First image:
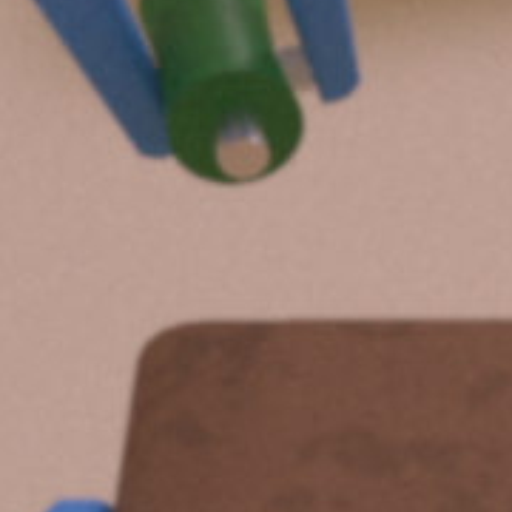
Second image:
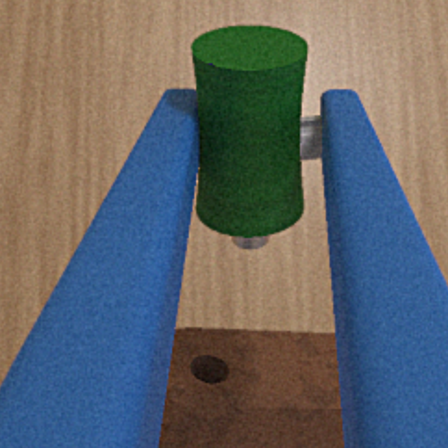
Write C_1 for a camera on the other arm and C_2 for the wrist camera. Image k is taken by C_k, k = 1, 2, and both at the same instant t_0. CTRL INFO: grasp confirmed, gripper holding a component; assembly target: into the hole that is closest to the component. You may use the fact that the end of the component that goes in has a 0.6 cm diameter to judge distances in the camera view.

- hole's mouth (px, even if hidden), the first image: (233, 353)
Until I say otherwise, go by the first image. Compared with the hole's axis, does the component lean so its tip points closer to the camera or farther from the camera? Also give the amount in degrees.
closer, 5°
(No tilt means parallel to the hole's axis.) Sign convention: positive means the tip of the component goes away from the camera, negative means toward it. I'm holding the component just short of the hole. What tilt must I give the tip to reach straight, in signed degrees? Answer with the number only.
5
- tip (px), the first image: (244, 159)
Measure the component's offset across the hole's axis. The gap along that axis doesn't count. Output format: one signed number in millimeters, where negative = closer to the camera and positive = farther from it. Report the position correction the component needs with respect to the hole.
2
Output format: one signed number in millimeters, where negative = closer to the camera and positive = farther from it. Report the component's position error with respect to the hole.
-2
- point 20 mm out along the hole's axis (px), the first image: (246, 225)
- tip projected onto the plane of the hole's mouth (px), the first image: (224, 337)
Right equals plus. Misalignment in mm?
-1 mm
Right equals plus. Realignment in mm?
1 mm
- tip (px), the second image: (250, 239)
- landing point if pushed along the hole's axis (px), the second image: (208, 379)
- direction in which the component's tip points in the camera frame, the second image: [-0.05, 0.92, 0.40]
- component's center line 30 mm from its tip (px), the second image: (250, 62)
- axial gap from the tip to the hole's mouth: 2.9 cm
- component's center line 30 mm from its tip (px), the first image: (205, 19)
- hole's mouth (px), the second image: (209, 369)
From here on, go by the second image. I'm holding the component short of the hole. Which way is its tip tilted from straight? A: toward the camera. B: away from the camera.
B
